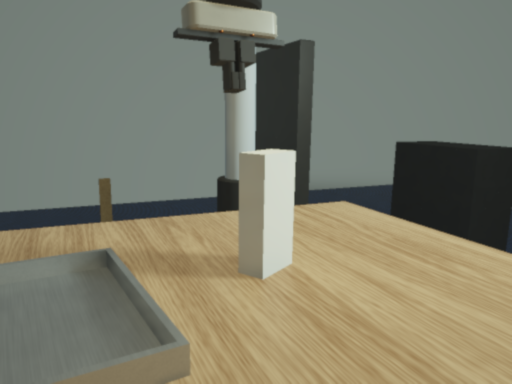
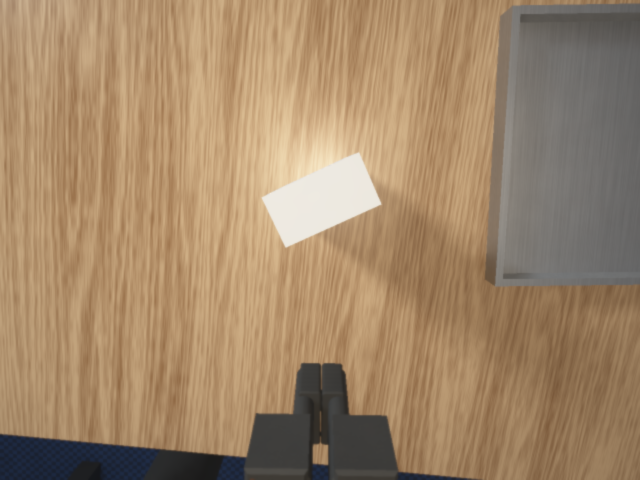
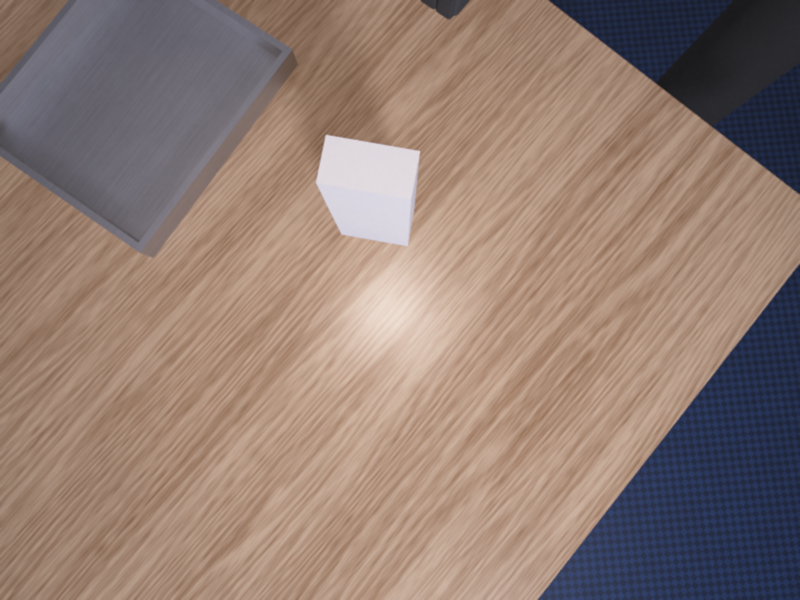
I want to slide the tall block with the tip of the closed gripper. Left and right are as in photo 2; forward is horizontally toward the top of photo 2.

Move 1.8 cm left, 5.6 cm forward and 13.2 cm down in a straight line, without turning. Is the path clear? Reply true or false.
false
